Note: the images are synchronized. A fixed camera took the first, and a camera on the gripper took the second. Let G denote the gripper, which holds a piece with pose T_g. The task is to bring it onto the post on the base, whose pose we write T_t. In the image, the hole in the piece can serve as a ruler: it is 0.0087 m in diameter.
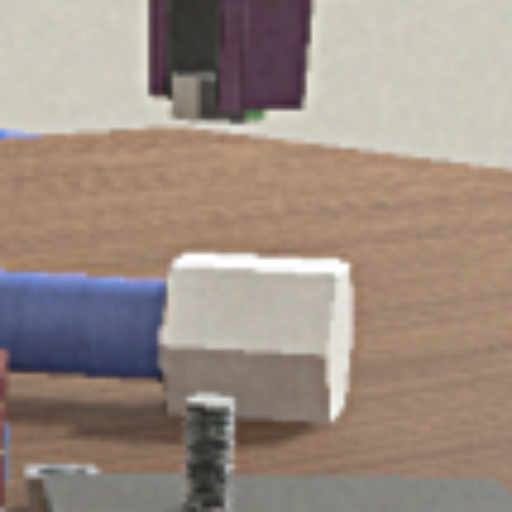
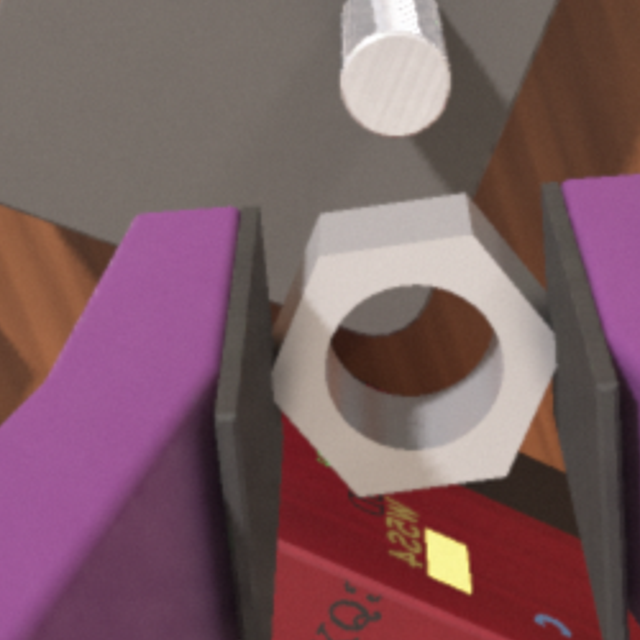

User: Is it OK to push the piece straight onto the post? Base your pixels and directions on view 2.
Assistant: Yes. It's lined up and straight, so push it straight on.
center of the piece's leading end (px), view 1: (217, 119)
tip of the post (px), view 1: (210, 399)
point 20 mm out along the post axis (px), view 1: (214, 274)
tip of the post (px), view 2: (395, 85)
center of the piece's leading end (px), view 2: (410, 318)
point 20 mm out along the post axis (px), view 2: (403, 171)
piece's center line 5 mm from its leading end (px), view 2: (413, 354)
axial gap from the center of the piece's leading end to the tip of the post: 44.6 mm
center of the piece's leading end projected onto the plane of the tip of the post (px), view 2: (392, 88)
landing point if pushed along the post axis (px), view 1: (208, 399)
